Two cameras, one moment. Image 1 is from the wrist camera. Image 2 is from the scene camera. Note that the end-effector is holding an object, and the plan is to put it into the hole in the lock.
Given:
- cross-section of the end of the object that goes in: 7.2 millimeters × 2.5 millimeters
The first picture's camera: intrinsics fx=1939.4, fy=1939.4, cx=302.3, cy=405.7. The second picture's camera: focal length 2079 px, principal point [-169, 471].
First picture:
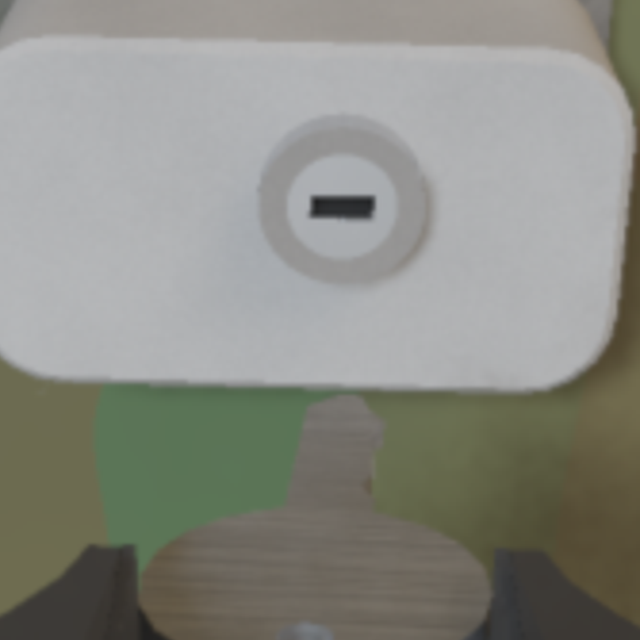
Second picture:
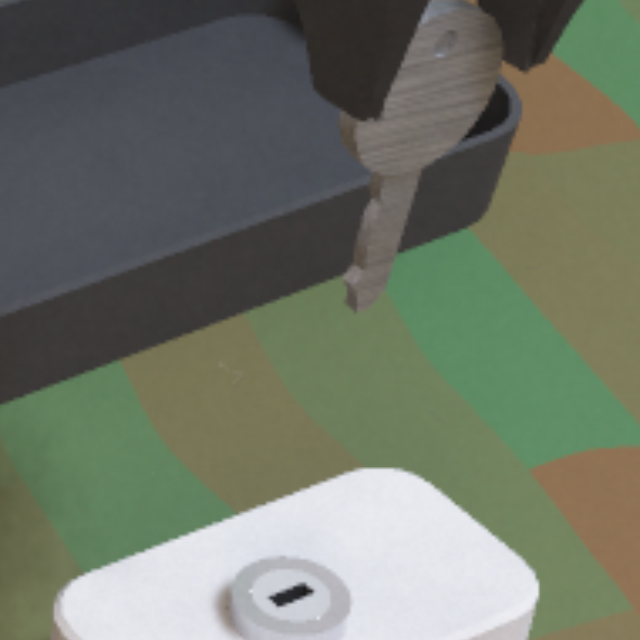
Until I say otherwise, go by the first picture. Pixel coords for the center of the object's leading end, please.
[350, 408]
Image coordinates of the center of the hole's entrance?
[342, 207]
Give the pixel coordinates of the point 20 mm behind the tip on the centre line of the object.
[332, 504]
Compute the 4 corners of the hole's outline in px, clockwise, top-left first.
[309, 194], [375, 196], [374, 220], [309, 218]
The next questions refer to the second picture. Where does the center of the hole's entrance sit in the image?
[291, 595]
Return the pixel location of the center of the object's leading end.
[356, 306]
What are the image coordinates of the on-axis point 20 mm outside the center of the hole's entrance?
[305, 503]
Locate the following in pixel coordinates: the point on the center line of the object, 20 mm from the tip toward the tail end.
[390, 192]
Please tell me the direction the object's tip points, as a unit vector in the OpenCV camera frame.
[-0.08, 0.77, 0.63]
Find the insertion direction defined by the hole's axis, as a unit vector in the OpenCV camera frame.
[0.02, 0.78, 0.62]
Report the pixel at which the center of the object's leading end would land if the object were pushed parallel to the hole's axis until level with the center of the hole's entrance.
[306, 610]
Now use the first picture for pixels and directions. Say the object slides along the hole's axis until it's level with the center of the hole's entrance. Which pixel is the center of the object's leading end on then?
[344, 174]
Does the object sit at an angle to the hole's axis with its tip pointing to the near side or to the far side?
far side
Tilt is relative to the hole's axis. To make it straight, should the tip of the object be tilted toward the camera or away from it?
The tip should be tilted 4° toward the camera.
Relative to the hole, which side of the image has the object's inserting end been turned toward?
Right
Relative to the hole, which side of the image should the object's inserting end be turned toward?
Left
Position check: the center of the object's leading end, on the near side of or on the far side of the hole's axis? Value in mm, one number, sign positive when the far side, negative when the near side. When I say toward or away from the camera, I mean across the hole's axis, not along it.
-4.2
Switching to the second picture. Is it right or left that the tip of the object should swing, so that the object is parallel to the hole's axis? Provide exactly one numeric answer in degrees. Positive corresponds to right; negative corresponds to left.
6
